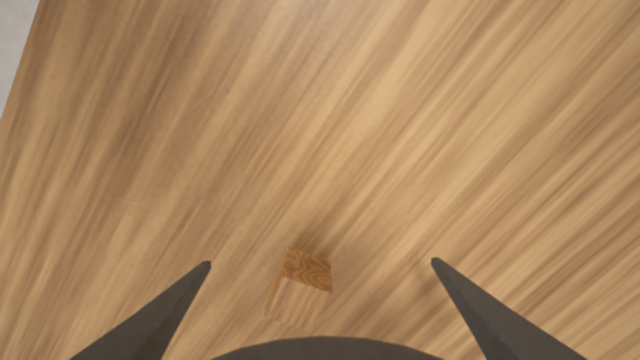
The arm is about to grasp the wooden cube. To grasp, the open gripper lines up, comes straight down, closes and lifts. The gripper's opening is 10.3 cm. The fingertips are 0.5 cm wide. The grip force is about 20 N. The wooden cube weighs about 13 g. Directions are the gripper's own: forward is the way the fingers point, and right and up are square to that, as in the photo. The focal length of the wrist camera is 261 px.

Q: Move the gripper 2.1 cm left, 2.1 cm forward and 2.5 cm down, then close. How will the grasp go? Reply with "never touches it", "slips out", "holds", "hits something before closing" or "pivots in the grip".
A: holds

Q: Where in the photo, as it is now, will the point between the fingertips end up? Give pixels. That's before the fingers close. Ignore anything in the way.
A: (284, 278)

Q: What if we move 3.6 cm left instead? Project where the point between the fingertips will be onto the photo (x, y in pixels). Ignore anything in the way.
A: (243, 263)

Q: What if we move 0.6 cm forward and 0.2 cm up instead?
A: (320, 252)
